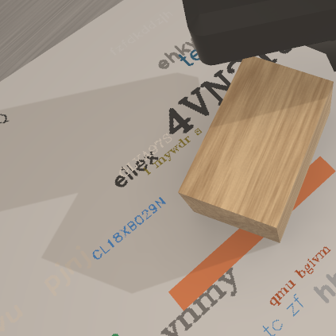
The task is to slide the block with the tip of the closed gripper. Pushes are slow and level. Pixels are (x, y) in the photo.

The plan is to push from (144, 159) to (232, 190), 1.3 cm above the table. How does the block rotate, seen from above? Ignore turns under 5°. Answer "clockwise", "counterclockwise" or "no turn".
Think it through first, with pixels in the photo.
In the photo, it goes mostly right.
The center of mass is at (262, 147).
The push's line passes below the center of mass.
Pushing right, below the center of mass, turns it counterclockwise.
Answer: counterclockwise
